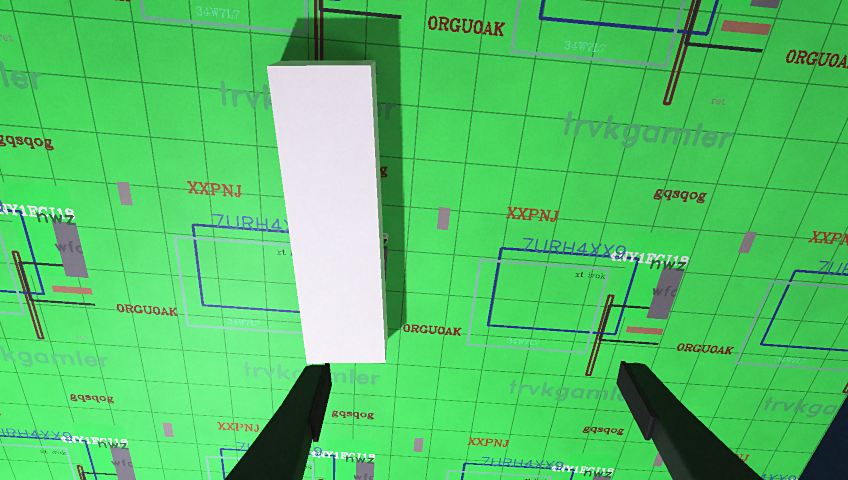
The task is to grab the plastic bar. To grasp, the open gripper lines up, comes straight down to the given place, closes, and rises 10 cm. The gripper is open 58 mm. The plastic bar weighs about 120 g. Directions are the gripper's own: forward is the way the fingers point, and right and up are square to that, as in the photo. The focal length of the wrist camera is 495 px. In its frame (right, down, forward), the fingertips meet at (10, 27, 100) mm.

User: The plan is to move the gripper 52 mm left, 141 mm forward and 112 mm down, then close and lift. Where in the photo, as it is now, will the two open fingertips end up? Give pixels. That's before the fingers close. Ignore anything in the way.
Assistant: (297, 362) and (401, 362)

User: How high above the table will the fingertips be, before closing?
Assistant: 12 mm

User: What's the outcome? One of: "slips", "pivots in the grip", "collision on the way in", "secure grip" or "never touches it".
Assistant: never touches it

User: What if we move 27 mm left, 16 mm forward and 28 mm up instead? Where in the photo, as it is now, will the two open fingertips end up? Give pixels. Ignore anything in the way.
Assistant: (200, 215) and (479, 214)

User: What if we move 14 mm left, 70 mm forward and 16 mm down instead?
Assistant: (327, 274) and (495, 273)

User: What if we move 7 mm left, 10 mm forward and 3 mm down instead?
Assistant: (309, 353) and (569, 351)

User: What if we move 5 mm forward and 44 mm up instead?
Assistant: (313, 153) and (650, 151)

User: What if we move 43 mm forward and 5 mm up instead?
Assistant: (355, 255) and (565, 253)
